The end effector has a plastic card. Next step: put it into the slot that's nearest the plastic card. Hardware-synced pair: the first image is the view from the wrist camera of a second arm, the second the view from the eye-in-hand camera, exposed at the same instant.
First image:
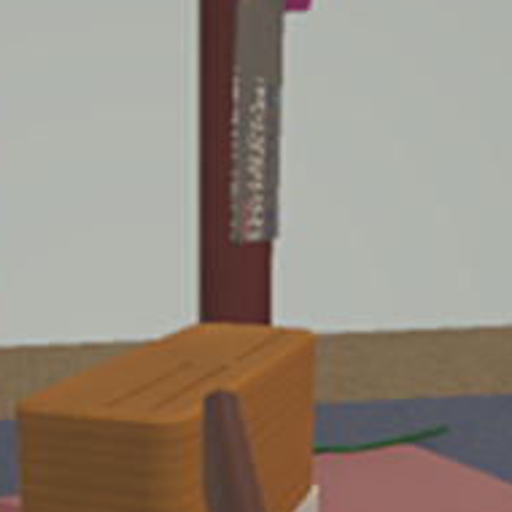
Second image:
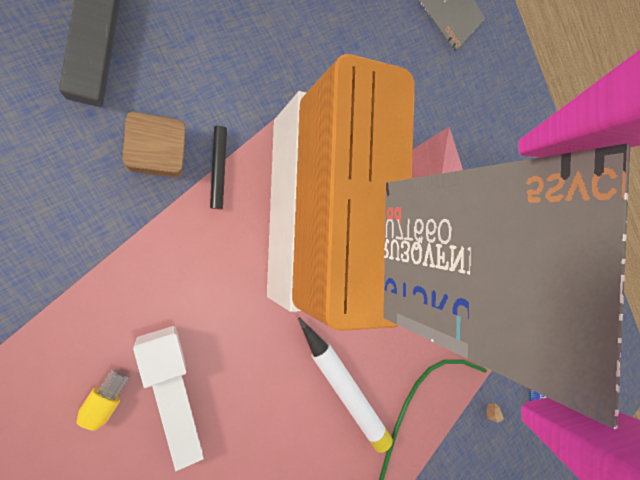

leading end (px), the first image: [256, 240]
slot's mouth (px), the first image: [263, 343]
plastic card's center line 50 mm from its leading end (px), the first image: [260, 69]
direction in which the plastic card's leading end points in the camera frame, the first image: [0.00, 0.99, 0.16]
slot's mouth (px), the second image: [347, 256]
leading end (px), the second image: [385, 250]
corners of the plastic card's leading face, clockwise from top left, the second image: [385, 186], [387, 186], [385, 314], [383, 314]
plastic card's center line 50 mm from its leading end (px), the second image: [479, 265]
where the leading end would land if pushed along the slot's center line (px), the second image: [350, 248]
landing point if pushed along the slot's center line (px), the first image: [255, 345]
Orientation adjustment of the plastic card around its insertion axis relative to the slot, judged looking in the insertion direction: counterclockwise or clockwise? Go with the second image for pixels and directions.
clockwise
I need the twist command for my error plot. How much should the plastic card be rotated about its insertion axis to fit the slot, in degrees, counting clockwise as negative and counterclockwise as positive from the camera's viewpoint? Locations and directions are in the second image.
-3°
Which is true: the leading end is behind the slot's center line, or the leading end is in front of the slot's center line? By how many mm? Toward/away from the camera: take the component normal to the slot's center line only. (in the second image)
behind, 1 mm
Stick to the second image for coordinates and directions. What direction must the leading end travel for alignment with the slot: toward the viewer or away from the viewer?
toward
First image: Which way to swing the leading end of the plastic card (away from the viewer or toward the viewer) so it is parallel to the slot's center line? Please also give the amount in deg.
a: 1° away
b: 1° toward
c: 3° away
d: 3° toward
c
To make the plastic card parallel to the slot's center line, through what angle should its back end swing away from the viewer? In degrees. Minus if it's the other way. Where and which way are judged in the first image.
-3
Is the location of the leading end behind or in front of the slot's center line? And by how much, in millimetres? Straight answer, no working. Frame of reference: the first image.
in front, 3 mm
